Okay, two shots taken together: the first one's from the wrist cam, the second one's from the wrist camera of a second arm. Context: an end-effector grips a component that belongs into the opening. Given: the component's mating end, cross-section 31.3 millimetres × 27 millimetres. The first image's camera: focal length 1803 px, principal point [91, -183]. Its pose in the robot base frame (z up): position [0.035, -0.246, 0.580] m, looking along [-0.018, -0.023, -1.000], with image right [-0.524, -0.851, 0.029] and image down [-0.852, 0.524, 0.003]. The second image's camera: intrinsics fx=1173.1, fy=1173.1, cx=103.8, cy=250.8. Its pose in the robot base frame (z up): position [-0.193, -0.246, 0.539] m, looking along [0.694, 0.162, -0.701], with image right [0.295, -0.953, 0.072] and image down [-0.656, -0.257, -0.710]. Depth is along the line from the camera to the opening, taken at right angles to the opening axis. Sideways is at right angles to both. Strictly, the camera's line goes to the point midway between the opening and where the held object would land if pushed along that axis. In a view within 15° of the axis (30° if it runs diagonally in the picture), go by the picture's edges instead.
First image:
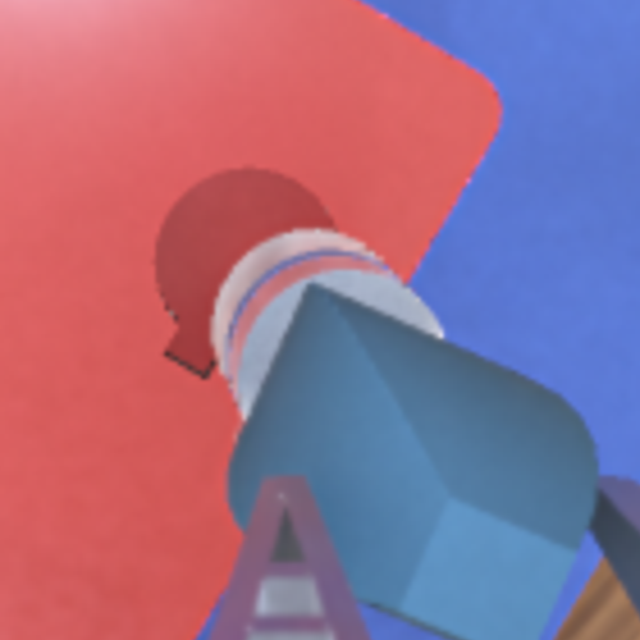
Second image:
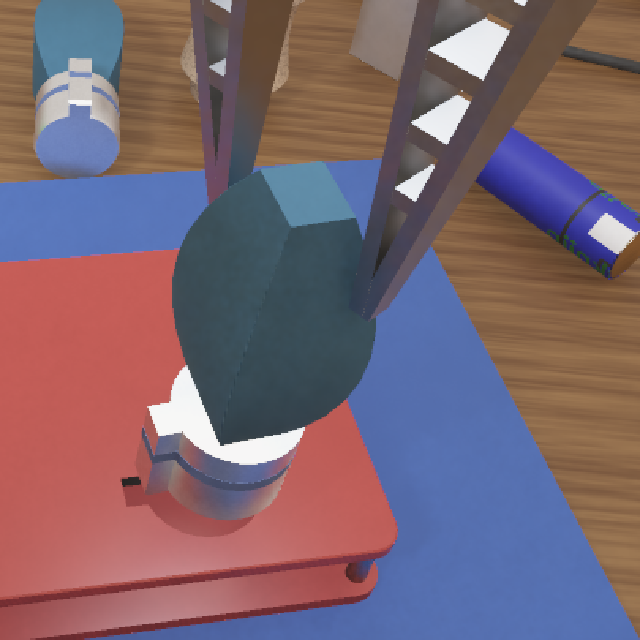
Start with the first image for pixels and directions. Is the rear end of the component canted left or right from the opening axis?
Right
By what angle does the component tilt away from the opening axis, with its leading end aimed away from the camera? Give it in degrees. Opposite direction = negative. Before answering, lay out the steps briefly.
If it were straight, the component would be seen about 18° from end-on
It's seen about 20° from end-on
Its rear end leans 20 - 18 = 2° away from the camera, so its leading end points toward the camera
Final answer: -2
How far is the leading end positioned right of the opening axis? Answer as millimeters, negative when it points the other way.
3.7
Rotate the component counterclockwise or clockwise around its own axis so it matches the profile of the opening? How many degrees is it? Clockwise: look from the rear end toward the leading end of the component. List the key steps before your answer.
Across its leading end, its midline runs from [263, 425] to [353, 226]
Matched to the opening, that would run from [253, 420] to [363, 231]
So it's rolled about 6° counterclockwise
Final answer: Clockwise, 6°
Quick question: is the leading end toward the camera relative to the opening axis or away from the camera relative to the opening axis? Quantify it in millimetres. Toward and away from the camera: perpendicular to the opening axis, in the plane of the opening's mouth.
Away, 6.7 mm
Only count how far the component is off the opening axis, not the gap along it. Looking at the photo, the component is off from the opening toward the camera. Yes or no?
No
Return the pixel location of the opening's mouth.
[247, 261]
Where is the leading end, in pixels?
[308, 325]
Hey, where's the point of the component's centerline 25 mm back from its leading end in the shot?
[350, 384]
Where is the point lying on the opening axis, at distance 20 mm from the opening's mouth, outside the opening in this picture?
[264, 298]
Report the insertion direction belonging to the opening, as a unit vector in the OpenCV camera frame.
[-0.03, 0.00, 1.00]
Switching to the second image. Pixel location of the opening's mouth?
[202, 483]
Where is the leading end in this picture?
[219, 466]
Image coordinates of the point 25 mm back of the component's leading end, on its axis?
[241, 397]
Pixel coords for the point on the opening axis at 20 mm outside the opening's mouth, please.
[214, 430]
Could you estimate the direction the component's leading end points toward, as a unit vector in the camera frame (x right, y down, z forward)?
[-0.10, 0.67, 0.73]
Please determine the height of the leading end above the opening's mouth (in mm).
17.8 mm
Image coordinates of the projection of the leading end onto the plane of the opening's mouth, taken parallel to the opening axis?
[207, 512]
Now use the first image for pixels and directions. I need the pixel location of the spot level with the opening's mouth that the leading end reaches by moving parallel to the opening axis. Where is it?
[290, 290]
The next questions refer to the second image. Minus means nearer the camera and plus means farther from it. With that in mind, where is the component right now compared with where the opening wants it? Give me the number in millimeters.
-7.2 mm
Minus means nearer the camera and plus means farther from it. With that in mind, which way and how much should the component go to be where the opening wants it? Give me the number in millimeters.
+7.2 mm
